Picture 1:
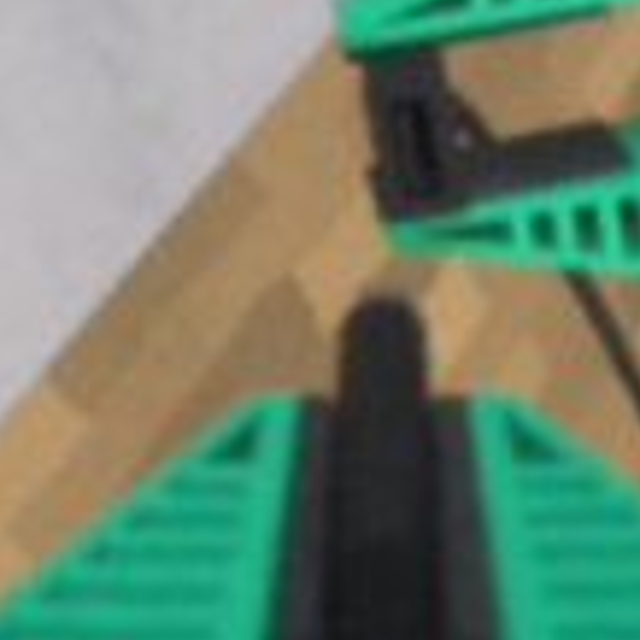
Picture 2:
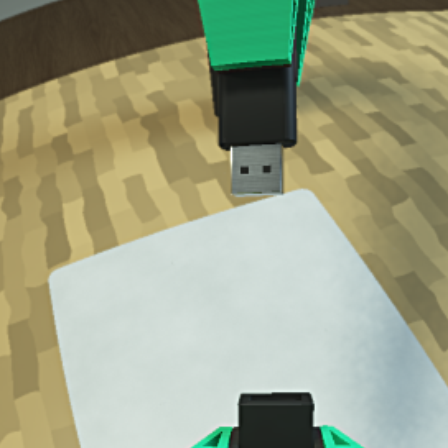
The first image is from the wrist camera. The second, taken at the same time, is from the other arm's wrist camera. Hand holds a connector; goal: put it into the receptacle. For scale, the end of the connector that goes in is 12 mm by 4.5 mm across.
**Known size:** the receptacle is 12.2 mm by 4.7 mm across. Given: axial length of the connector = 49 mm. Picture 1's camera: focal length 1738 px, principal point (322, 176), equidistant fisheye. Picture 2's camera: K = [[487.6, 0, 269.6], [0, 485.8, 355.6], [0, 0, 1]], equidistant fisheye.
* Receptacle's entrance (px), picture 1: (416, 149)
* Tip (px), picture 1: (383, 345)
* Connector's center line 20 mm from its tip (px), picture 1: (383, 442)
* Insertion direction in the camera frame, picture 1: [0.03, -0.29, 0.96]
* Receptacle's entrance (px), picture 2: (275, 397)
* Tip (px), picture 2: (258, 194)
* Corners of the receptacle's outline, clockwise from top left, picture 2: (250, 395), (301, 394), (302, 400), (249, 400)
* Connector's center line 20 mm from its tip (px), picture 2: (257, 115)
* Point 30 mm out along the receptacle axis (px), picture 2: (274, 270)
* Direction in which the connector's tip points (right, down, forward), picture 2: [0.01, 0.98, 0.18]
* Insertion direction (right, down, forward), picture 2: [0.01, 0.98, 0.19]
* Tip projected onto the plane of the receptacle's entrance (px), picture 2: (261, 392)
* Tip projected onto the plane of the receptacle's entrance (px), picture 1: (382, 186)

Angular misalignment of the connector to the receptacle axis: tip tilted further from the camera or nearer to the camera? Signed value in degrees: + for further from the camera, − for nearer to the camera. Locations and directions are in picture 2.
0

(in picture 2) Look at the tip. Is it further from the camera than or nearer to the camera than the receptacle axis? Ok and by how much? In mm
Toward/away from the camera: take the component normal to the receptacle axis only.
4.8 mm further

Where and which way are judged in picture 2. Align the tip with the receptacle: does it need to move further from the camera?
No

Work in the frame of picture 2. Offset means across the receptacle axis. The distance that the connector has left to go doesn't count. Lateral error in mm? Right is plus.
-3.6 mm

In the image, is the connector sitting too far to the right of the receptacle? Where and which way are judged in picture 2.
No

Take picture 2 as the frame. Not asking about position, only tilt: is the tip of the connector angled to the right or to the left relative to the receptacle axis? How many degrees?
0°

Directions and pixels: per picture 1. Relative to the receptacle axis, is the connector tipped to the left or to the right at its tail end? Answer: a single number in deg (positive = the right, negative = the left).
0

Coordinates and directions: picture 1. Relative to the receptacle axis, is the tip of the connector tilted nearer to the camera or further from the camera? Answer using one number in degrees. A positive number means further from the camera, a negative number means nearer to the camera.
0
